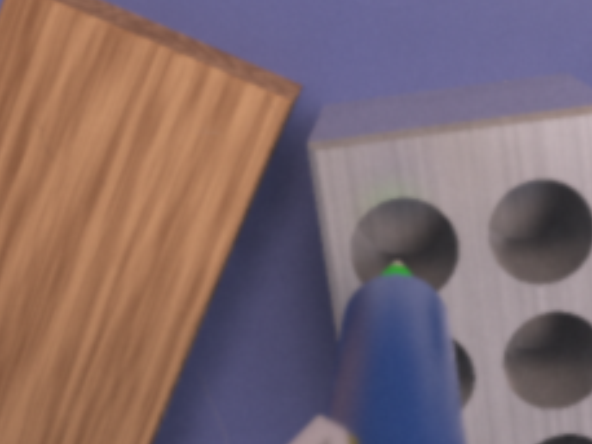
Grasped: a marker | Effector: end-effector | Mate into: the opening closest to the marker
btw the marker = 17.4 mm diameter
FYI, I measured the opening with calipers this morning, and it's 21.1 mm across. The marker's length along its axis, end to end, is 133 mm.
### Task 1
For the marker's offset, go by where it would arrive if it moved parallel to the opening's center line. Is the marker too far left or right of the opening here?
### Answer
left
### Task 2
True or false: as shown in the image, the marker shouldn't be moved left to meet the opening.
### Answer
True
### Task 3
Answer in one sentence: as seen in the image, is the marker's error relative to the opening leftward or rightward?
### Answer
Its error is leftward.
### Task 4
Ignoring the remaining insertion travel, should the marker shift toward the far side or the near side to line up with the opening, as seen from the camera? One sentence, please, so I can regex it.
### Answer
It should shift toward the near side.
